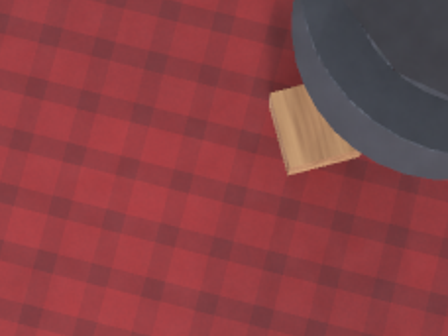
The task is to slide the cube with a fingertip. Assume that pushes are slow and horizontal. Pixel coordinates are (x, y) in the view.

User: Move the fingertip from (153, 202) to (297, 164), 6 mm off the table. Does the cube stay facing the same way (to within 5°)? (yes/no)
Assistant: no
